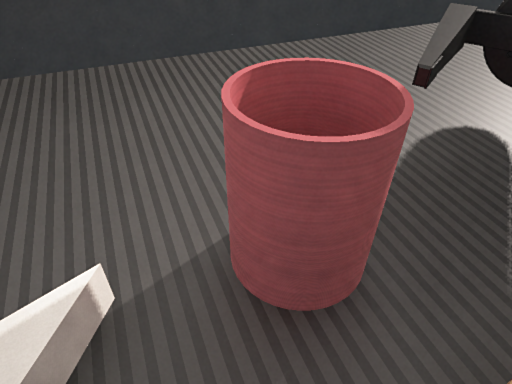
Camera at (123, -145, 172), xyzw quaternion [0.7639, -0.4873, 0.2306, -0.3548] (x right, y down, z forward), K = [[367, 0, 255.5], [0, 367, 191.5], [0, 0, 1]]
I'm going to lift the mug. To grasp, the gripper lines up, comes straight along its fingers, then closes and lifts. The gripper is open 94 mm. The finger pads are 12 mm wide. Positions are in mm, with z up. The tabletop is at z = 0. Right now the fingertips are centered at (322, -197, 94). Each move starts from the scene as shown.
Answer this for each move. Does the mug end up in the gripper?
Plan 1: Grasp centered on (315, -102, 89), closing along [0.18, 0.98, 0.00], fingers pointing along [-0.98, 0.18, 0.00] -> Yes
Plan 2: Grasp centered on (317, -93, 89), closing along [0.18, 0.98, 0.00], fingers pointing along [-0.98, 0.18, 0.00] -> Yes
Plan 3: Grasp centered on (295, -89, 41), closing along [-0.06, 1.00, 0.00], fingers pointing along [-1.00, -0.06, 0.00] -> Yes
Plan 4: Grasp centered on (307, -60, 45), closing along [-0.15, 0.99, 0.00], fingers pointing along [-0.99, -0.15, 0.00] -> No
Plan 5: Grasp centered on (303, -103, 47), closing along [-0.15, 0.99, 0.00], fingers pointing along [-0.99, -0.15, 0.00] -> Yes
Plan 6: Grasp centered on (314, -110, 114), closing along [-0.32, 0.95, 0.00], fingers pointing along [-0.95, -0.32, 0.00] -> No
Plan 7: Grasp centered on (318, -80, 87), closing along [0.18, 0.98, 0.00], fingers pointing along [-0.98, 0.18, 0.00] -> Yes
